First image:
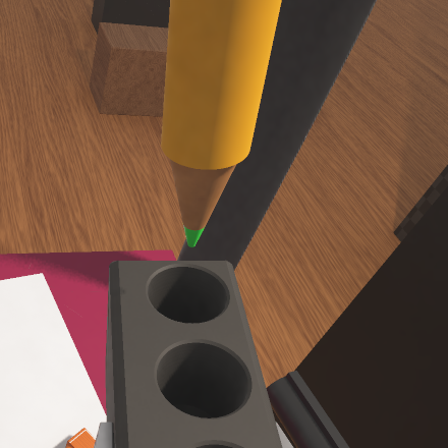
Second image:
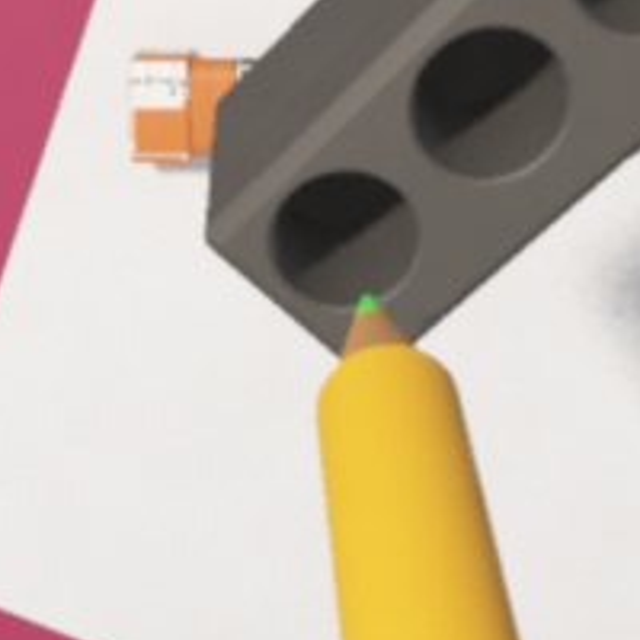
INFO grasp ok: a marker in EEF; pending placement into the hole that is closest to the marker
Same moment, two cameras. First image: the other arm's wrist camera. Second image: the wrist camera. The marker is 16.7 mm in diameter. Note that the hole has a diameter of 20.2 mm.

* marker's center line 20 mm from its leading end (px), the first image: [201, 168]
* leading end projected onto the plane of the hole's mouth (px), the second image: [363, 242]
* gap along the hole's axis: 17 mm
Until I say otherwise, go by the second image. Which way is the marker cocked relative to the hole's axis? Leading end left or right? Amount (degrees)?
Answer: 2° left
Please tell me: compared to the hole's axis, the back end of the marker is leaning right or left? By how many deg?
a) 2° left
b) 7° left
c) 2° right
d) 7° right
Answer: c
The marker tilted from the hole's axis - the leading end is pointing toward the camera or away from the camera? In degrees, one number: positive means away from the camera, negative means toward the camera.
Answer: -1
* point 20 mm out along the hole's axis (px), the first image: [199, 230]
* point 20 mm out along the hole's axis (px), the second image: [349, 311]
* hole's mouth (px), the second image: [344, 242]
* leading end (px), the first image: [191, 244]
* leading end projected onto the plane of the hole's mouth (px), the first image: [181, 296]
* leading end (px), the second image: [368, 301]
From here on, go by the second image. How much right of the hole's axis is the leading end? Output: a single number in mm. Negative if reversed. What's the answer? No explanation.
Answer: 2
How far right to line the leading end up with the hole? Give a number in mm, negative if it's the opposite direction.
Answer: -2
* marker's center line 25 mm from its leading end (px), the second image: [387, 406]
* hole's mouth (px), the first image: [187, 291]
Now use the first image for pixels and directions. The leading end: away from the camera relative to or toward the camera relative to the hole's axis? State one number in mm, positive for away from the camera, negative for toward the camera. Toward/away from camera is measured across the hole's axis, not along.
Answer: -2
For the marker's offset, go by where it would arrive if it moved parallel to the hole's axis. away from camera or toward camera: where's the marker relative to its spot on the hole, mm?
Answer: toward camera, 2 mm
